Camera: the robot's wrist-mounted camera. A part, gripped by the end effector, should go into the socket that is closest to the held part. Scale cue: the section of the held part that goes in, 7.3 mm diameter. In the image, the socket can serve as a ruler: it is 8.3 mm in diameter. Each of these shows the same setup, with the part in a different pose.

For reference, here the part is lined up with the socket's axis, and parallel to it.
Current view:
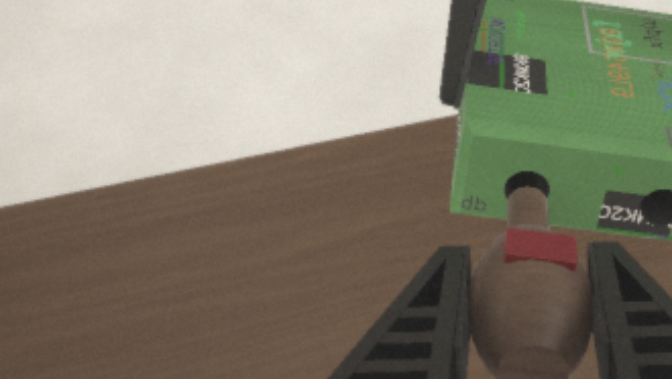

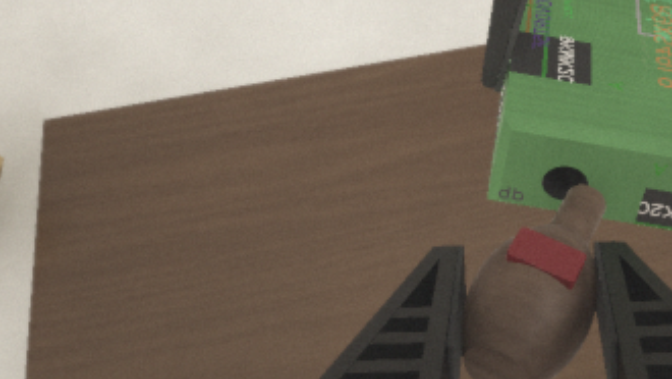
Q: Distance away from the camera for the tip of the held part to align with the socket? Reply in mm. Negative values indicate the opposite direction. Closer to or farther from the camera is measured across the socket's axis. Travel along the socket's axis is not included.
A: -0.1
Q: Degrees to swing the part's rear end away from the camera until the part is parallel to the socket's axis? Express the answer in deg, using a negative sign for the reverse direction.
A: 1
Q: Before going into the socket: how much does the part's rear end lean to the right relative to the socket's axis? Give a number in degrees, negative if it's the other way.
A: -20
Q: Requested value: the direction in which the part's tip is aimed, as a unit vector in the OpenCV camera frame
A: [0.41, -0.50, 0.77]

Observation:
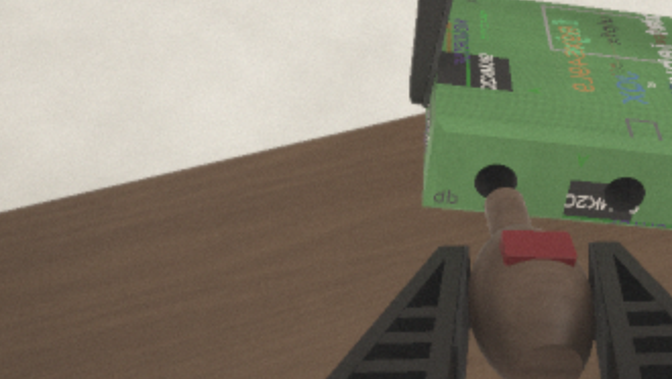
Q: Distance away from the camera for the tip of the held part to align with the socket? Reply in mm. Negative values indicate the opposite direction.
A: 4.0
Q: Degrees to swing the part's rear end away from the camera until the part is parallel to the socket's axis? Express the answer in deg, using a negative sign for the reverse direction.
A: 0
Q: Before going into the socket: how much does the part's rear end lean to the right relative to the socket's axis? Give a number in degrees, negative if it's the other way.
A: 6
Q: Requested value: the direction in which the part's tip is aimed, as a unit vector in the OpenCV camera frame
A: [-0.16, -0.45, 0.88]

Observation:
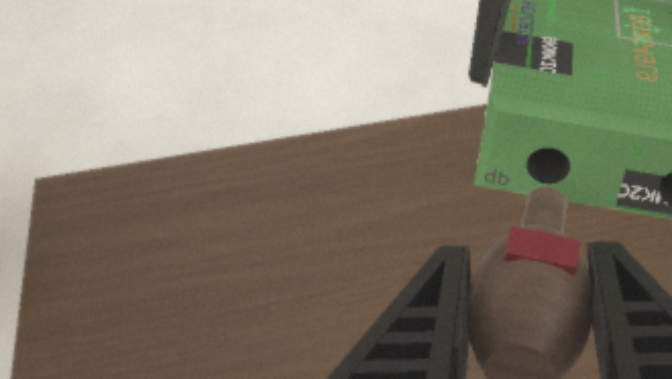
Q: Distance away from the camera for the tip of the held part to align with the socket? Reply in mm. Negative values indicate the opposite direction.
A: -0.2
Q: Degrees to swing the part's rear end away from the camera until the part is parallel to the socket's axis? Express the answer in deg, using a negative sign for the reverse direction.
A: 0
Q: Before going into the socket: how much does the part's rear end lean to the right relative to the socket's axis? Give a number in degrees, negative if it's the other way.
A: -4
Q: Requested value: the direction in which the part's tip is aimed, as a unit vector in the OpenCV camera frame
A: [0.14, -0.46, 0.88]

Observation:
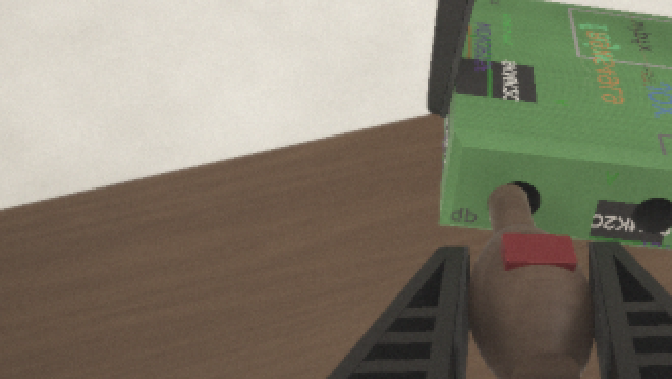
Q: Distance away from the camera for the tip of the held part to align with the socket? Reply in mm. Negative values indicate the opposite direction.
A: 0.7
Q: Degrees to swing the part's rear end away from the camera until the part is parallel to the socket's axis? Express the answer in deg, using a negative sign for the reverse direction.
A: -3
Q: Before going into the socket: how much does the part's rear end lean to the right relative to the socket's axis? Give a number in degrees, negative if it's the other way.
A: 6
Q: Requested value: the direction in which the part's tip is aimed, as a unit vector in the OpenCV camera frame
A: [-0.14, -0.49, 0.86]
